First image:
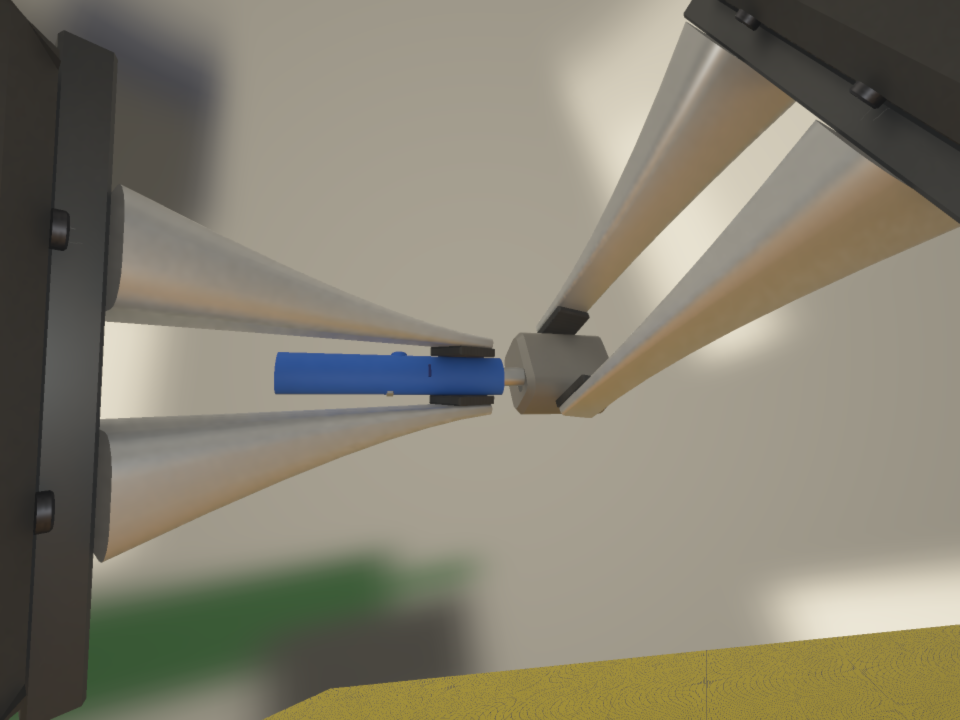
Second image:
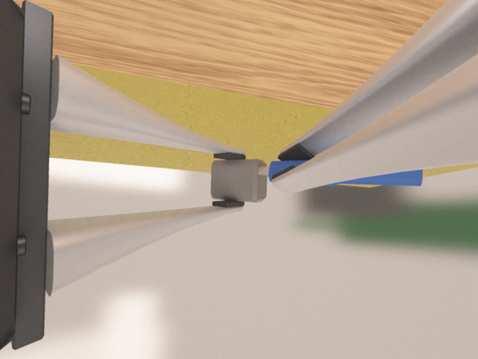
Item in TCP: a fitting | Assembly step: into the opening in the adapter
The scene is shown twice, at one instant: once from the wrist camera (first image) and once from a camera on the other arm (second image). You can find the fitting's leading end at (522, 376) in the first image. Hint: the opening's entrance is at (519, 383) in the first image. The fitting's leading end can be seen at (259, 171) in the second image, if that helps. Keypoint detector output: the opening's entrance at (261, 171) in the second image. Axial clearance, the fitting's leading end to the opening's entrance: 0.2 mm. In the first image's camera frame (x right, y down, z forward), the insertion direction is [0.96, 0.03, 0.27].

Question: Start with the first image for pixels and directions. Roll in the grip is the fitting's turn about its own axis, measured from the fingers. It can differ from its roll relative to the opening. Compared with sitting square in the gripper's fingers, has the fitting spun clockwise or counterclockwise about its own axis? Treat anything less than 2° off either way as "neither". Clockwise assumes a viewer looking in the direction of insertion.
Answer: Counterclockwise

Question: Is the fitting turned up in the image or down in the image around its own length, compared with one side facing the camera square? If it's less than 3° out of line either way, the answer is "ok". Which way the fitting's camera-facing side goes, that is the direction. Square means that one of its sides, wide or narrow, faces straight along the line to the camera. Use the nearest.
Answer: Up

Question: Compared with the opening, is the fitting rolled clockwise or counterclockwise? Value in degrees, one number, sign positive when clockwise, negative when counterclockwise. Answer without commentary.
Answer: +16

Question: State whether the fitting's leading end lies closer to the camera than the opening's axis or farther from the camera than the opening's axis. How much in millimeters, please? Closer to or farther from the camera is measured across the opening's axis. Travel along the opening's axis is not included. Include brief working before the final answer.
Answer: The first image: leading end at (522, 376), opening at (519, 383)
The second image: leading end at (259, 171), opening at (261, 171)
Let g be the gap along the axis, d the offset away from the first image's camera, and s the offset downward in the first image
s ≈ -2.0 mm
In the first image it looks -0.9 mm out along the axis: 0.93 g + 0.36 d = -0.9
In the second image it looks -0.2 mm across the axis (down is positive): 0.61 d - 0.79 s = -0.2
Solving: g = 0.2 mm, d = -2.9 mm
Answer: Closer, 2.9 mm

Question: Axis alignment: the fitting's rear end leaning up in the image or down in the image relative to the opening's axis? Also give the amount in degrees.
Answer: 0°
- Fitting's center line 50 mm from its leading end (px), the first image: (351, 374)
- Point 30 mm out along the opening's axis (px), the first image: (423, 382)
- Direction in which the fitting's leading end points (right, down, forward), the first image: [0.96, 0.03, 0.27]
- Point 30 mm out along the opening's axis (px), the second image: (317, 172)
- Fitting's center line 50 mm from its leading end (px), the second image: (364, 171)
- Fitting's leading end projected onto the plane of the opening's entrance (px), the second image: (258, 171)
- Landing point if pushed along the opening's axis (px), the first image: (523, 376)

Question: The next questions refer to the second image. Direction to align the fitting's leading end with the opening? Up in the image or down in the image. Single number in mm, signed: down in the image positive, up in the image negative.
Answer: +0.3
